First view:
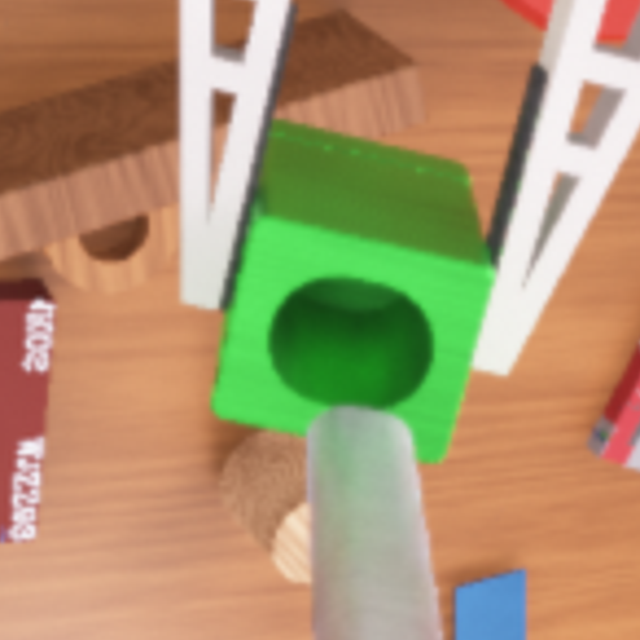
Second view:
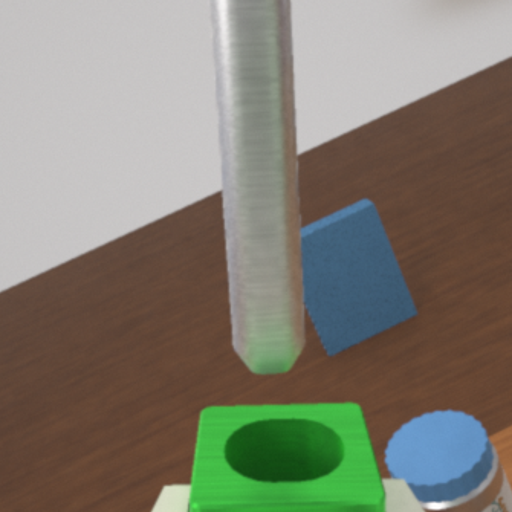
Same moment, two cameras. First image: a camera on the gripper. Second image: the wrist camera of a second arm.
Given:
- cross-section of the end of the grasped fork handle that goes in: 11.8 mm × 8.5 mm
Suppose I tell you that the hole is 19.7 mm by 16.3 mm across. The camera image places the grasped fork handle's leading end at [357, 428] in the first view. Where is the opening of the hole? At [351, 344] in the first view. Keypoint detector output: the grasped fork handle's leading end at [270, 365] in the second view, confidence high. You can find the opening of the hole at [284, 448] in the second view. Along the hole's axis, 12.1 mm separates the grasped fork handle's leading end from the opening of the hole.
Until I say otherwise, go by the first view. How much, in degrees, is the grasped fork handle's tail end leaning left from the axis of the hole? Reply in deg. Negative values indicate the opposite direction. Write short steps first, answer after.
Leading end at [357, 428]
30 mm back along its center line: [370, 560]
If it were straight, that would be at [362, 553]
The difference has a component of 8.0 px right
At about 10.29 px/mm, that's 8.0 / 10.29 = 0.8 mm
Its tail end leans asin(0.8 / 30) = 2° that way, so its leading end points left
Answer: -2
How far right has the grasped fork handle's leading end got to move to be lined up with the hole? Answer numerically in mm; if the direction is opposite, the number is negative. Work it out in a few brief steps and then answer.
Leading end at [357, 428], hole at [351, 344]
Gap along the axis ≈ 12.1 mm
Pushed straight in, it lands at [356, 387]
Its miss has a component of 3.8 px right
Scale that way ≈ 8.52 px/mm
Offset = 3.8 / 8.52 = 0.4 mm
Answer: -0.4
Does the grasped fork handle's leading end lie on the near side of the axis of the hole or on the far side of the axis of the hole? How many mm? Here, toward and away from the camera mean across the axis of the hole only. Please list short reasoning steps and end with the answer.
The first view: leading end at [357, 428], hole at [351, 344]
The second view: leading end at [270, 365], hole at [284, 448]
Let g be the gap along the axis, d the offset away from the first view's camera, and s the offset to the right in the first view
s ≈ 0.4 mm
In the first view it looks 9.3 mm out along the axis: 0.36 g + 0.93 d = 9.3
In the second view it looks 12.7 mm out along the axis: 0.81 g + 0.56 d - 0.18 s = 12.7
Solving: g = 12.1 mm, d = 5.3 mm
Answer: far side, 5.3 mm
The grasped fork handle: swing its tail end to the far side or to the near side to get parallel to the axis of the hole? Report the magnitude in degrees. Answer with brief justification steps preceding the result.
If it were straight, the grasped fork handle would be seen about 24° from end-on
It's seen about 25° from end-on
Its tail end leans 25 - 24 = 1° to the far side, so its leading end points to the near side
Answer: near side, 1°
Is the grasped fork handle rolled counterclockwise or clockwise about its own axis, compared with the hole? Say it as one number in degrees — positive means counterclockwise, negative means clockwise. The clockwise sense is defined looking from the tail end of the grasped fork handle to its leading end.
2
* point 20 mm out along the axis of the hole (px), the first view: [353, 412]
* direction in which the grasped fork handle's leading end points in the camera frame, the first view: [-0.07, -0.40, 0.91]
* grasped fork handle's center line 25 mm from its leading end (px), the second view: [262, 220]
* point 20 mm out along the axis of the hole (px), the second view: [282, 336]
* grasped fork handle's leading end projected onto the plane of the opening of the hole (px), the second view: [272, 429]
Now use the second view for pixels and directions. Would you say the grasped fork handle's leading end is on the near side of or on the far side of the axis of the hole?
far side
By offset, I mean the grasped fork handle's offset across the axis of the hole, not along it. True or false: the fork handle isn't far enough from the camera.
False
